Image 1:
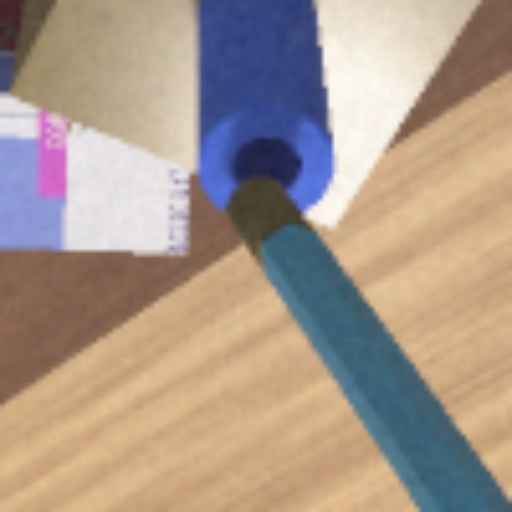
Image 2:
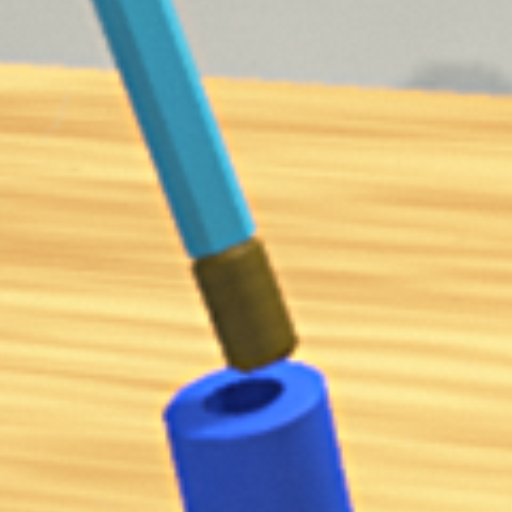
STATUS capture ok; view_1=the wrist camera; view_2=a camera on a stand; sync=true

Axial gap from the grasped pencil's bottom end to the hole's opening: 3 mm
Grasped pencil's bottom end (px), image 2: [267, 363]
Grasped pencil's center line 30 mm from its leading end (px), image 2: [161, 81]
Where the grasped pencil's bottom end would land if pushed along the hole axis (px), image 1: [253, 185]
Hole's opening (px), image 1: [266, 167]
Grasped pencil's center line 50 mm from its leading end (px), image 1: [418, 438]
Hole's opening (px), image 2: [243, 396]
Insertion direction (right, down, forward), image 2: [0.12, 0.93, 0.34]
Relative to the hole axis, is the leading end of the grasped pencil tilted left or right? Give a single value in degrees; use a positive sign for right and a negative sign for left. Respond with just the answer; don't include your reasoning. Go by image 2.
7.9
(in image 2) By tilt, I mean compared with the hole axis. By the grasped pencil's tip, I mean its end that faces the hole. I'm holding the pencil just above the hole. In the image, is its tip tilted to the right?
Yes
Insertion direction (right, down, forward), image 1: [-0.01, -0.67, 0.74]
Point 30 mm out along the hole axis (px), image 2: [183, 122]
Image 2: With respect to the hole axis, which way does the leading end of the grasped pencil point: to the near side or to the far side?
Near side
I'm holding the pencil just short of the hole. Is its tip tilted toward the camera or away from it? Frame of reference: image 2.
Toward the camera.
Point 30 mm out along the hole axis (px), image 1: [276, 317]
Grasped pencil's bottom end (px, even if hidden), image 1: [253, 200]
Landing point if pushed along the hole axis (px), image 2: [273, 393]
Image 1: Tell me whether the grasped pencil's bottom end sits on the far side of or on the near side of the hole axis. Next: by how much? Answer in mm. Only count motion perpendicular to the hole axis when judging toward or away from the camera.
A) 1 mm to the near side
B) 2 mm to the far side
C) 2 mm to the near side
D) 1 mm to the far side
B
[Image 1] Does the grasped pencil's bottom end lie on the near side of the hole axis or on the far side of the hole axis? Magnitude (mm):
Far side, 2 mm
